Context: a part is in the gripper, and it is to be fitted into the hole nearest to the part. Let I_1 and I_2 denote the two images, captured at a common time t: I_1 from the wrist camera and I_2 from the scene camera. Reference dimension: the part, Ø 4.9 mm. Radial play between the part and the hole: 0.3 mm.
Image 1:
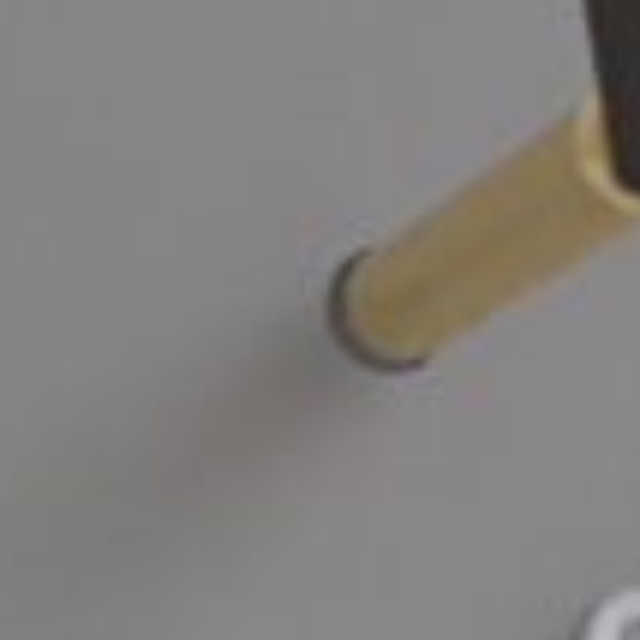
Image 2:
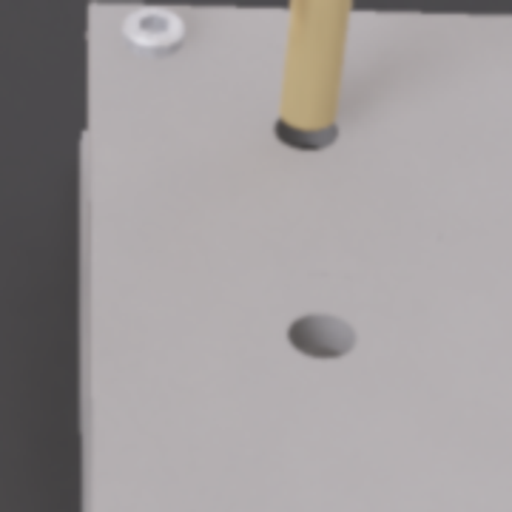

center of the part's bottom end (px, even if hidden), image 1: (397, 305)
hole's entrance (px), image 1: (387, 310)
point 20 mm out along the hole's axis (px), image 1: (577, 171)
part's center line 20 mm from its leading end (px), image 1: (584, 181)
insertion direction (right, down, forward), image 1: [-0.47, 0.37, 0.80]
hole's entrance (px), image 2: (306, 130)
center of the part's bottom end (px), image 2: (307, 117)
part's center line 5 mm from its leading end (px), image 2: (313, 67)
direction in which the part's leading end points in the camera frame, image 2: [-0.04, 0.71, 0.70]
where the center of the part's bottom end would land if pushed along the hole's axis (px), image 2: (306, 129)
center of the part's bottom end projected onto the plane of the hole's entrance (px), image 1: (386, 313)

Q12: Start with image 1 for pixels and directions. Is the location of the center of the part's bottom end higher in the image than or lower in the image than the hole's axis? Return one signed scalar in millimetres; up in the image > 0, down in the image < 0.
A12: 0

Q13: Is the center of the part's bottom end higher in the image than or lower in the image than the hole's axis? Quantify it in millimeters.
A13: 0 mm
